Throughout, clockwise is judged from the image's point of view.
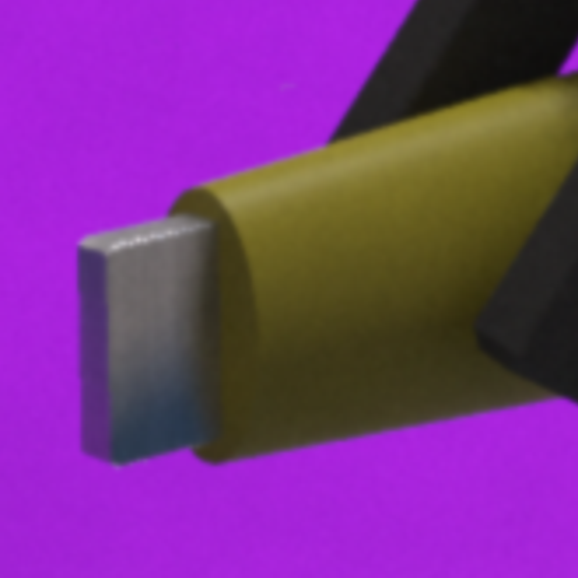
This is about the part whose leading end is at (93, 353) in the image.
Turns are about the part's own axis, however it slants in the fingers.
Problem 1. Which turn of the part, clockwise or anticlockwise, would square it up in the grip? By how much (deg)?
16° clockwise
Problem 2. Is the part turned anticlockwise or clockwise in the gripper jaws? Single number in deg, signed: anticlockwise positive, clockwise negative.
16
